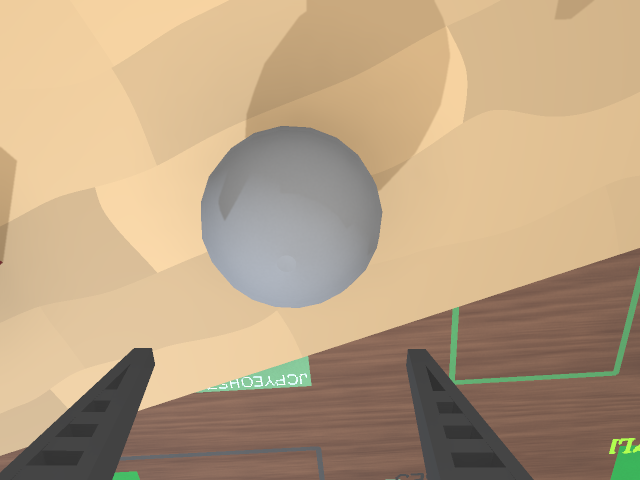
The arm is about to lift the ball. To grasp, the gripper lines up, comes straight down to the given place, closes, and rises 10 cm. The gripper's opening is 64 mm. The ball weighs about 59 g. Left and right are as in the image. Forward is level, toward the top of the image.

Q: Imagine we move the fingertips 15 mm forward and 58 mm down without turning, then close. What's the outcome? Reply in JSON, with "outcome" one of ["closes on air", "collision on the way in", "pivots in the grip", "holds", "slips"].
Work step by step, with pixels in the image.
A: Open fingertips: (197, 204) and (386, 205)
Their height above the table: 19 mm
Way in: clear.
The fingers overlap it by 39 mm from their tips.
Width at the pads: 56 mm
Once gripped, the pads press on it head-on.
Weight: about 59 g
Center of mass: (291, 217), 0 mm horizontally from the middle of where it's gripped
The pads can hold that.
Answer: {"outcome": "holds"}

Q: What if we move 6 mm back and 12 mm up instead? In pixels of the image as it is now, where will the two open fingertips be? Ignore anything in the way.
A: (142, 409) and (412, 410)
